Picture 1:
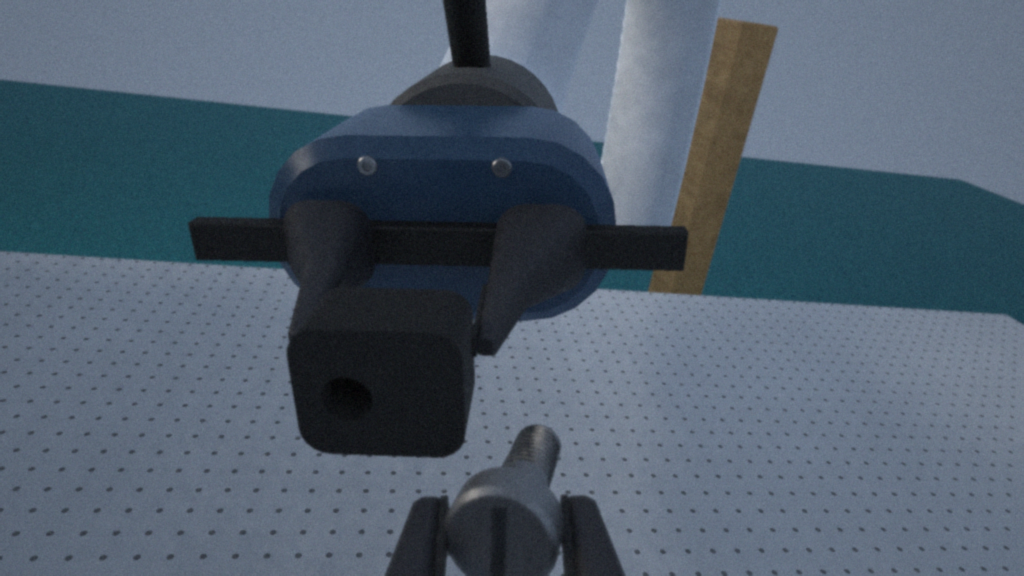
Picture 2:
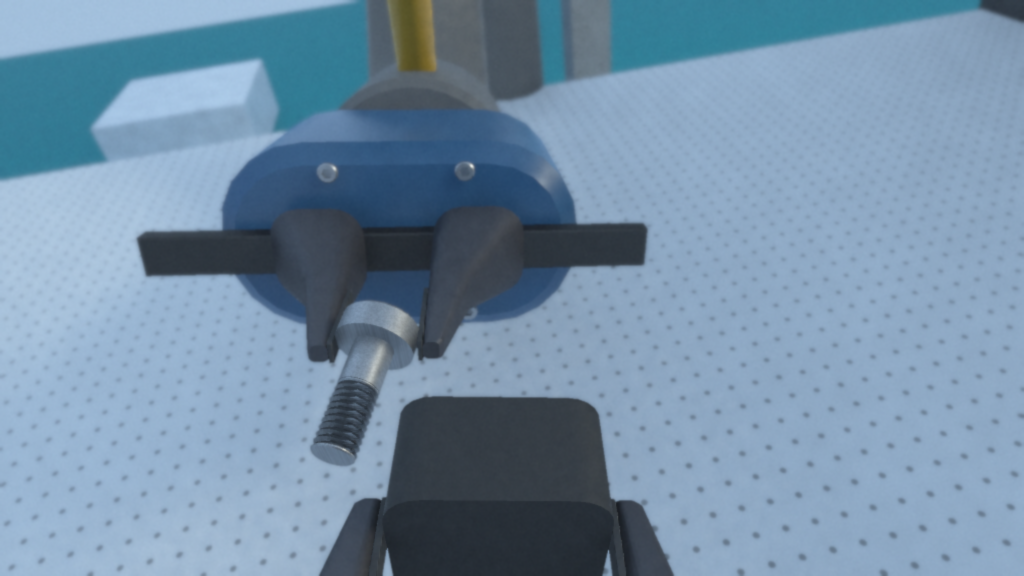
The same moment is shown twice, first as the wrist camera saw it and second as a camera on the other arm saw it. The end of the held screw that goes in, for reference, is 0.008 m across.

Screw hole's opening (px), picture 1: (346,399)
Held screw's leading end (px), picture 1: (538,444)
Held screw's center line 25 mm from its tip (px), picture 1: (503,531)
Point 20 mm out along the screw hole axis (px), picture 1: (307,479)
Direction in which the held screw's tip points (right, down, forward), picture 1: [0.22, -0.22, 0.95]
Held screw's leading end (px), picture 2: (332,456)
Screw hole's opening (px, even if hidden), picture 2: (534,454)
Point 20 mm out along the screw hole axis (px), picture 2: (531,362)
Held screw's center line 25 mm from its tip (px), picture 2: (378,334)
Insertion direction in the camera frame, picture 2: [0.00, 0.63, -0.78]
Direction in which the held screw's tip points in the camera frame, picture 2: [-0.18, 0.76, -0.63]
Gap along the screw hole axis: 3 mm
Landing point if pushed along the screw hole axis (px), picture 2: (327,474)
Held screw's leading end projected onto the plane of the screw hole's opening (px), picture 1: (538,432)
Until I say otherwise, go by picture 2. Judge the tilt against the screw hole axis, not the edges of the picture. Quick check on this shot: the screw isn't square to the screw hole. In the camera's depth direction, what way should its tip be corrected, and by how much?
Toward the camera, 13°
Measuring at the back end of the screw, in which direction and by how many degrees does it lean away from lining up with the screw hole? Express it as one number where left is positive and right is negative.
-9°
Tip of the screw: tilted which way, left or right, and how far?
9° to the left
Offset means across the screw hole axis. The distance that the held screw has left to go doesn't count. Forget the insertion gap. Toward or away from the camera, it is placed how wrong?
Too far away from the camera
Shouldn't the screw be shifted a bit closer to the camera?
Yes
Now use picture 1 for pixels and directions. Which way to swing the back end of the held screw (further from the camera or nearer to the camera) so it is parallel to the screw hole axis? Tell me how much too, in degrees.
Further, 9 degrees
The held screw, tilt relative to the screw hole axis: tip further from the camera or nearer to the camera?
Further
